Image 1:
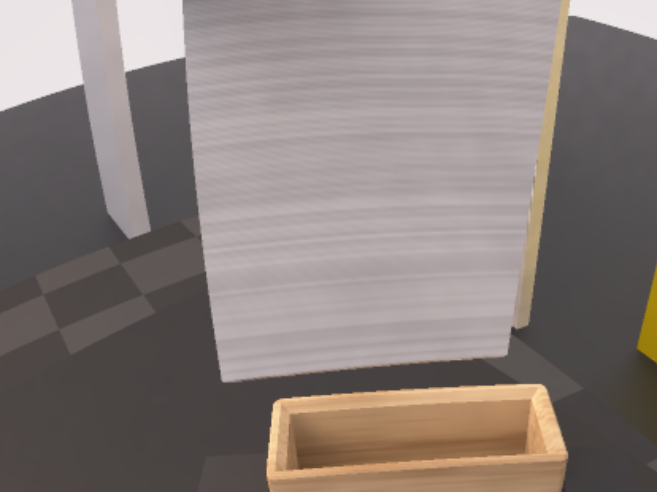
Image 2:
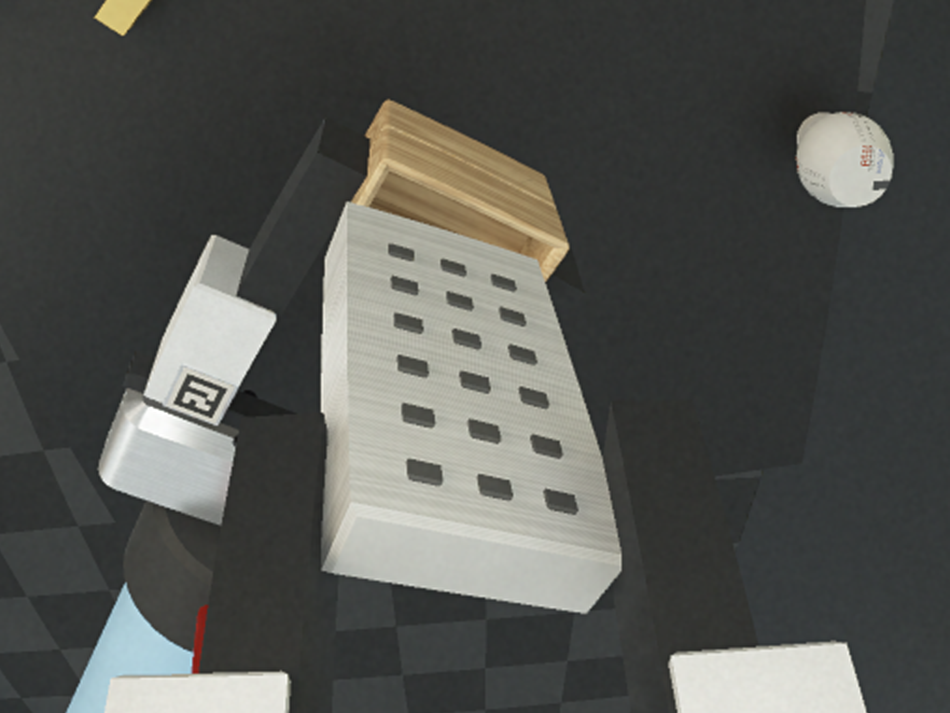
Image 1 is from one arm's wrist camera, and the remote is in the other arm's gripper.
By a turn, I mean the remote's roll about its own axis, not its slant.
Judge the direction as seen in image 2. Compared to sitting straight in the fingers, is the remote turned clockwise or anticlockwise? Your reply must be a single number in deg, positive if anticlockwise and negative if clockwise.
-25

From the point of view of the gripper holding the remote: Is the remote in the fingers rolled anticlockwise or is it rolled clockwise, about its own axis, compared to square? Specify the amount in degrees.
Clockwise, 25°

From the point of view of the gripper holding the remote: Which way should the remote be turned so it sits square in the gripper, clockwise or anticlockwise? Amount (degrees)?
Anticlockwise, 25°

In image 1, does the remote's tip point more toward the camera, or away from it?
Away

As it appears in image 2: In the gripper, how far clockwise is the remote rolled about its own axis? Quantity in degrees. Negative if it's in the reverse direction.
25
